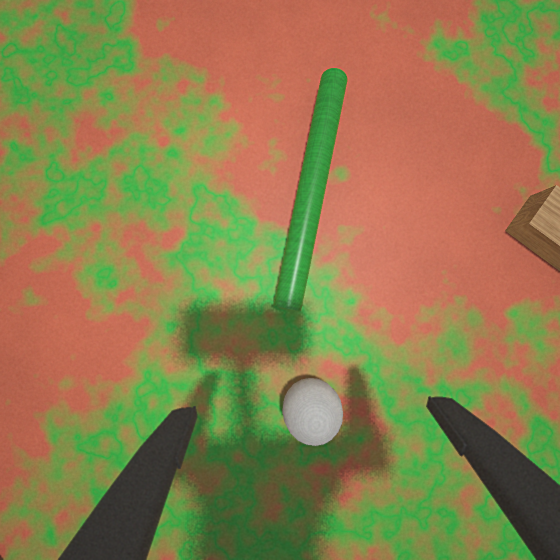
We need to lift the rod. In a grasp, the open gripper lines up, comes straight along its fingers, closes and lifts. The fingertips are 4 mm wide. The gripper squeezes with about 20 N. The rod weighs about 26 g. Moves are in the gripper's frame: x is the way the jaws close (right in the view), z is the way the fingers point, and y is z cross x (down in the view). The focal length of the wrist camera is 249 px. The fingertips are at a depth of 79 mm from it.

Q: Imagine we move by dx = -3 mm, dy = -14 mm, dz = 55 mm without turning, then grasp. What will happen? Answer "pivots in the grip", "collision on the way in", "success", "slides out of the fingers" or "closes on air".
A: closes on air

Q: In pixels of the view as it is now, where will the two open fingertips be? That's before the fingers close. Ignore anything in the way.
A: (218, 298) and (363, 293)

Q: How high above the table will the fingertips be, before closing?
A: 25 mm
